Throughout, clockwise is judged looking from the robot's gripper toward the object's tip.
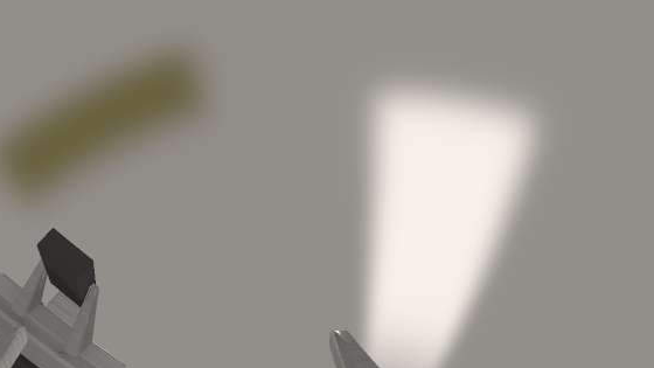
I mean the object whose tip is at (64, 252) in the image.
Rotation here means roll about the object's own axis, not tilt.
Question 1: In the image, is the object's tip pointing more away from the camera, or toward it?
toward
